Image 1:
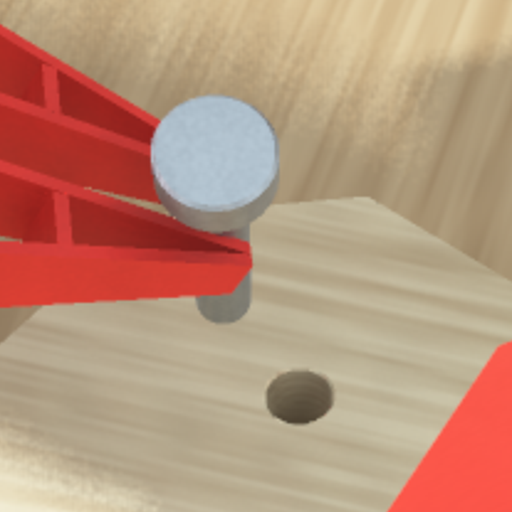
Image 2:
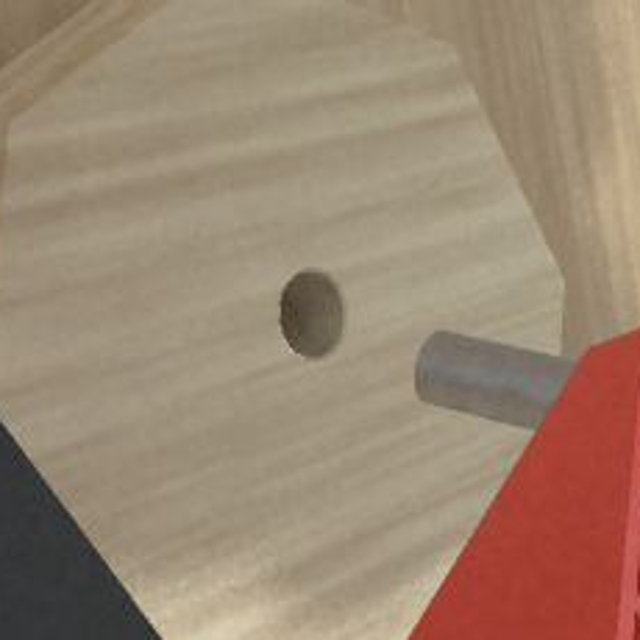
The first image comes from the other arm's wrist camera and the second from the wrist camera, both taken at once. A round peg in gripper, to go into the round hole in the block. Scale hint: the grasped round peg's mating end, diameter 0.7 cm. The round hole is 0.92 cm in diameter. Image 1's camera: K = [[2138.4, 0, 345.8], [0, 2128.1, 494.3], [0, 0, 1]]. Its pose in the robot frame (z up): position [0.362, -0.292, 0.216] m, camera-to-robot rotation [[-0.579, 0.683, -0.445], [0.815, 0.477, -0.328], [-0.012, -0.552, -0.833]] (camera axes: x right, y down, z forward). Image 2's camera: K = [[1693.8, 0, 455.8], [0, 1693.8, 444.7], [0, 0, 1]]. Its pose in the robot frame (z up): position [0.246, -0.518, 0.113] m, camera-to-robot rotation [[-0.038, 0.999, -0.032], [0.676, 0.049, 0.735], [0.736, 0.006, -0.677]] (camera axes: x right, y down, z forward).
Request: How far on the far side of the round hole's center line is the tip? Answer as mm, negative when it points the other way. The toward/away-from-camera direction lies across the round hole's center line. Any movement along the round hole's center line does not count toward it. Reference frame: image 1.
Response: -1.2
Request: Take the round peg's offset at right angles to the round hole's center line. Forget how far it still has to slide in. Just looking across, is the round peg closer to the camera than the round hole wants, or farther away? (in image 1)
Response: closer
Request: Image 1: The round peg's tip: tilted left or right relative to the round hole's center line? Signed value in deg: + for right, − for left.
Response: -1
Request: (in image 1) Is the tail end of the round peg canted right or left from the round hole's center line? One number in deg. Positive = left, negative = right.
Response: -1
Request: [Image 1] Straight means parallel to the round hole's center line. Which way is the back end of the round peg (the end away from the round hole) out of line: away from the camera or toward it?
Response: Toward it
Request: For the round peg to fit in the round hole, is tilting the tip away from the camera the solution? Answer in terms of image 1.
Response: No
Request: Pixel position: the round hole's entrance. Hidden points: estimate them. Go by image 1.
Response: (298, 395)
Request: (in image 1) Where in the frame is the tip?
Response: (223, 298)
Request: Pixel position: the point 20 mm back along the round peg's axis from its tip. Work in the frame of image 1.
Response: (219, 234)
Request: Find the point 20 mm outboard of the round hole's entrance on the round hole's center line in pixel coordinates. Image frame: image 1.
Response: (294, 303)
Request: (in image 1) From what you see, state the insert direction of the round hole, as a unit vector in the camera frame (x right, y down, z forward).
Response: [0.01, 0.55, 0.83]
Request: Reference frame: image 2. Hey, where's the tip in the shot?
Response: (435, 367)
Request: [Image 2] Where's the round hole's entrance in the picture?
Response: (314, 314)
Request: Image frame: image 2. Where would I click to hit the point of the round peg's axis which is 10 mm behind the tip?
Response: (527, 389)
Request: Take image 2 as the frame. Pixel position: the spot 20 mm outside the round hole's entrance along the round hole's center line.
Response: (454, 304)
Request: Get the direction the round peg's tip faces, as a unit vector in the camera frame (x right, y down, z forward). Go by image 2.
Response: [-0.83, -0.22, 0.51]
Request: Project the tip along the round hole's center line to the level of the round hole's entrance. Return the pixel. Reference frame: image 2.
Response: (267, 372)
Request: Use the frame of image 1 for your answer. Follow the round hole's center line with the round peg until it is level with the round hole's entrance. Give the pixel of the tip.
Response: (233, 407)
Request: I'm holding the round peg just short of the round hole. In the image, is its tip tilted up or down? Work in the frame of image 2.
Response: Up
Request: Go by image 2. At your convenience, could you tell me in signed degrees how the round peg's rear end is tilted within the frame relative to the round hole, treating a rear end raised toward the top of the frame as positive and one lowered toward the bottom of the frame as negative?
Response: -13°
